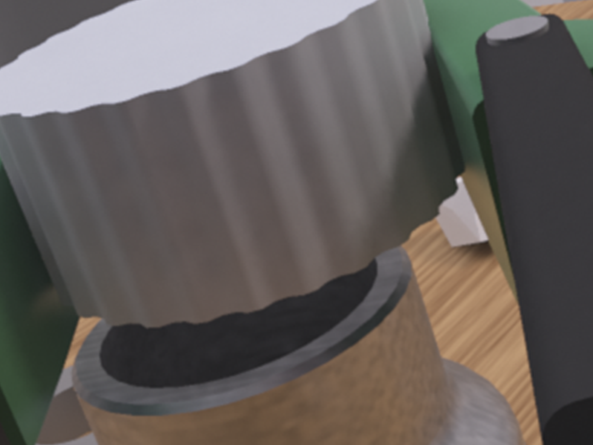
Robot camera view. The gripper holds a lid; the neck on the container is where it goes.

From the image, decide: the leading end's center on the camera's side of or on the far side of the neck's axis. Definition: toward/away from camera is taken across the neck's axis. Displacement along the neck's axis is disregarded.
Camera's side
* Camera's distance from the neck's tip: 11.6 cm
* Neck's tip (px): (237, 304)
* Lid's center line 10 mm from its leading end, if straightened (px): (223, 116)

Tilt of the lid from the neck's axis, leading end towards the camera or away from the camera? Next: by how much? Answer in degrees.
3° away

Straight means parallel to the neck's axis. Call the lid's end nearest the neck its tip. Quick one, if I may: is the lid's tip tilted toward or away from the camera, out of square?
Away
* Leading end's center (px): (256, 209)
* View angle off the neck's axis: 67°

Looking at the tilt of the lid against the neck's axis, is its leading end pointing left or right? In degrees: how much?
1° left

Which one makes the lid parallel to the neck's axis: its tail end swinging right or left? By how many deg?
1° left
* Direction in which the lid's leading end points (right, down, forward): [0.30, 0.90, 0.33]
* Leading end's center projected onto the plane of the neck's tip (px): (286, 293)
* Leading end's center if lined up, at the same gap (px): (206, 222)
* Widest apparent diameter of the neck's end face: 343 px
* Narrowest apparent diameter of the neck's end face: 138 px
